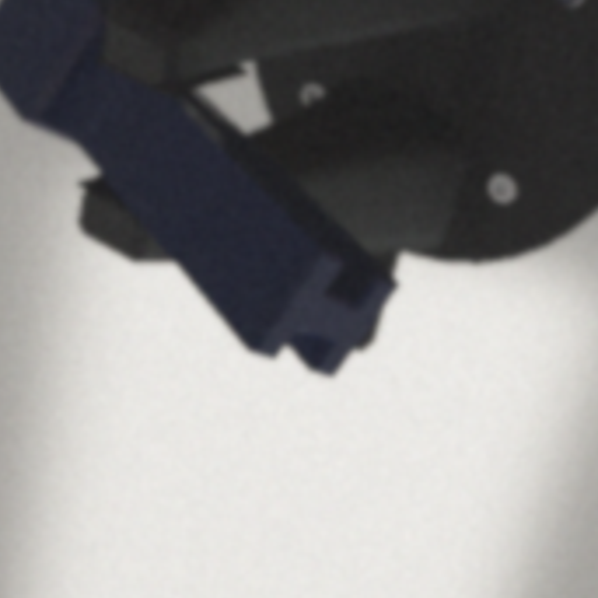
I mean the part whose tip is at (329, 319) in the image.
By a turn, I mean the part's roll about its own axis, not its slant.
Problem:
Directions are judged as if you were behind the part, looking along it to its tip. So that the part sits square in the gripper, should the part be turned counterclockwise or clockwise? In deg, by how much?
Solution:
25° clockwise
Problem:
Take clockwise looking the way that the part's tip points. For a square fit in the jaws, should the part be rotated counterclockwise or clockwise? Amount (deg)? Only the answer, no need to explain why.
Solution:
25° clockwise
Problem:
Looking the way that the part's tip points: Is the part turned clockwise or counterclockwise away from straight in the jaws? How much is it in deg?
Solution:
25° counterclockwise
